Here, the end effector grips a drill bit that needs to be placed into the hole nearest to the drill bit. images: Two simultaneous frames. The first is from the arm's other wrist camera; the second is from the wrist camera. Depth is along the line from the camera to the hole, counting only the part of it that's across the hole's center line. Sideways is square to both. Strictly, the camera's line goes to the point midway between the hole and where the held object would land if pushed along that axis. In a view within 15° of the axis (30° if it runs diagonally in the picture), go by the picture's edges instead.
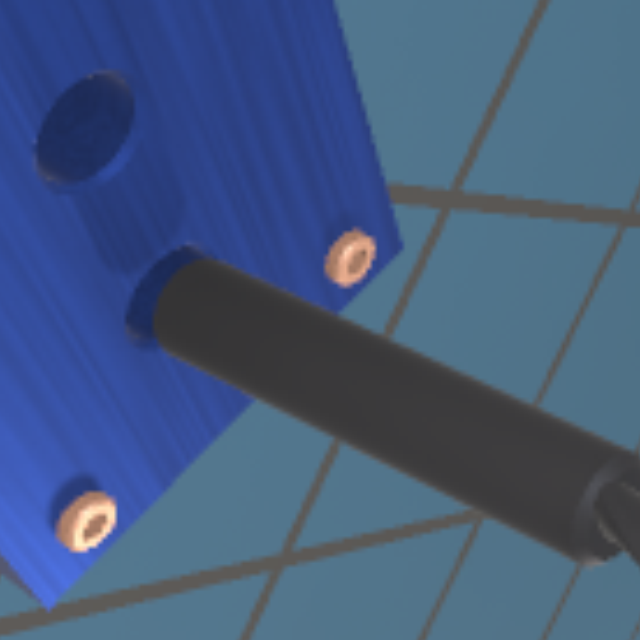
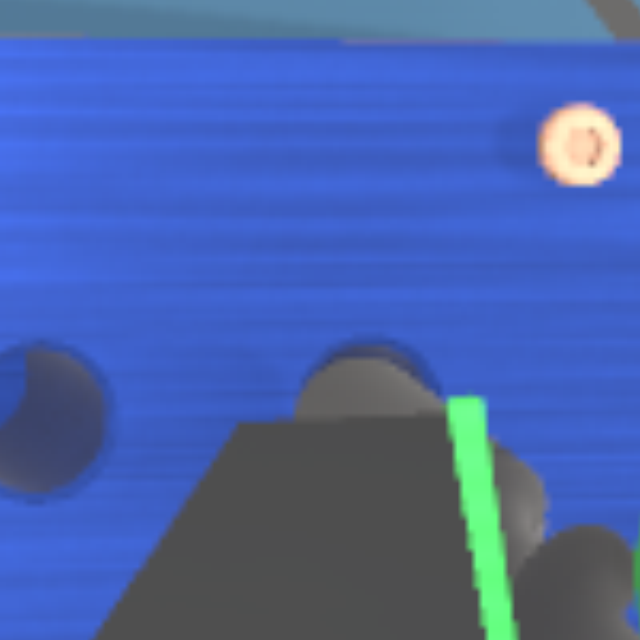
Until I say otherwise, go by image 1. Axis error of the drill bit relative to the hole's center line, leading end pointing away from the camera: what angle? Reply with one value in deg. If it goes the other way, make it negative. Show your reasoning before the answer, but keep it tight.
If it were straight, the drill bit would be seen about 57° from end-on
It's seen about 46° from end-on
Its rear end leans 57 - 46 = 11° nearer to the camera, so its leading end points further from the camera
So: +11

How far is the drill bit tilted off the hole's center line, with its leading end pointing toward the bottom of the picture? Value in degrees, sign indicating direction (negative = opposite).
+5

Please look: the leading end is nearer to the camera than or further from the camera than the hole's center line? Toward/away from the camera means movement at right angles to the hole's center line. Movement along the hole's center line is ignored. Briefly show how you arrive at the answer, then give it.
Image 1: leading end at (190, 304), hole at (173, 297)
Image 2: leading end at (360, 425), hole at (369, 415)
Let g be the gap along the axis, d the offset away from image 1's camera, and s the offset downward in image 1
s ≈ -0.2 mm
In image 1 it looks 1.2 mm out along the axis: 0.83 g + 0.56 d = 1.2
In image 2 it looks 0.6 mm across the axis (down is positive): -0.64 d + 0.77 s = 0.6
Solving: g = 2.2 mm, d = -1.2 mm
So: Nearer
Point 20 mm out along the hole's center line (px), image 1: (399, 446)
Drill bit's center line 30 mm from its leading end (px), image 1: (535, 472)
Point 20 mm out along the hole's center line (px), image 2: (512, 473)
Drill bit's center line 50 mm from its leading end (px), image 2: (513, 583)
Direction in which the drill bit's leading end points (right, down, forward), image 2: [0.00, 0.07, 1.00]
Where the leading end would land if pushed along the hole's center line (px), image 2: (346, 419)
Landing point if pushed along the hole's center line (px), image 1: (166, 289)

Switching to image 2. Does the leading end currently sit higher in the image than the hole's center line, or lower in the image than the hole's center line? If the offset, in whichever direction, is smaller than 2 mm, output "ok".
ok

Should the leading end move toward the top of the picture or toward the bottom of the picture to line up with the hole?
Up
